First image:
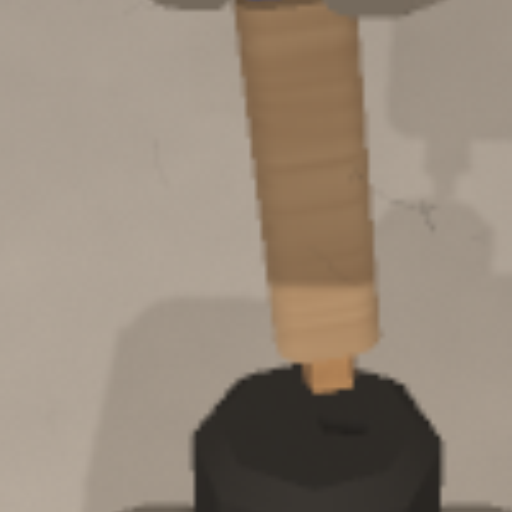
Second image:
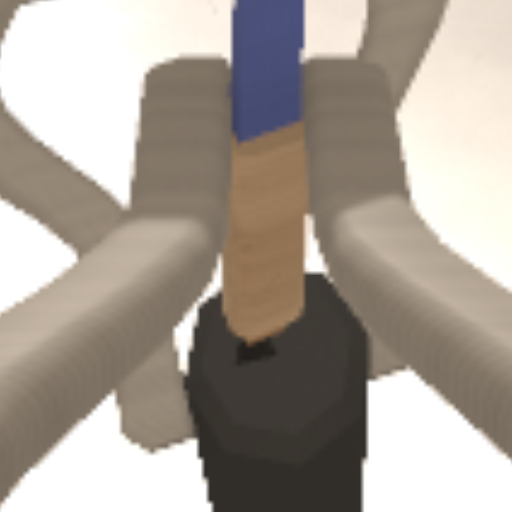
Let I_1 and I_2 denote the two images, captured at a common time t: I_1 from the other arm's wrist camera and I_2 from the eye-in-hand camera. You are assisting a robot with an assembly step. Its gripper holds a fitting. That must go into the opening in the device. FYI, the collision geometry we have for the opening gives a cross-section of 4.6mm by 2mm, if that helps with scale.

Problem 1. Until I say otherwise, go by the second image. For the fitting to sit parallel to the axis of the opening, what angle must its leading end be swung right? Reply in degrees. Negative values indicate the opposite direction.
4
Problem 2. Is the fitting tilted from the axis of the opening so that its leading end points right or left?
left
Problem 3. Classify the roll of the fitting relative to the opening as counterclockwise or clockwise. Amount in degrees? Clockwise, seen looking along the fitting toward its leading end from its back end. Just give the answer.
counterclockwise, 11 degrees
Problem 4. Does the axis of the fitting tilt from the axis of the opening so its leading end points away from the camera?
no
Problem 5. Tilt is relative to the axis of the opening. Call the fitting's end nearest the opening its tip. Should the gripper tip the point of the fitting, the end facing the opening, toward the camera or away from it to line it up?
Away from it
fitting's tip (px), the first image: [331, 383]
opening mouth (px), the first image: [344, 425]
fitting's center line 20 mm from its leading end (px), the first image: [311, 170]
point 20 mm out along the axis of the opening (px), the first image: [347, 206]
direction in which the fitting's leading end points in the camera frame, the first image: [0.09, 0.86, 0.51]
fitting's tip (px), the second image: [262, 330]
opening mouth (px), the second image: [254, 350]
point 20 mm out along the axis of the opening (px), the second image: [244, 263]
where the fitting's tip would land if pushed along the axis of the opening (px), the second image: [264, 346]
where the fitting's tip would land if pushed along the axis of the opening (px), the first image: [331, 425]
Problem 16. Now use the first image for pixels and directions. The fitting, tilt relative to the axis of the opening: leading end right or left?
right
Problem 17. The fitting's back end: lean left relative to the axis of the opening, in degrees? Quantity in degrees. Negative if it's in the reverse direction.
4
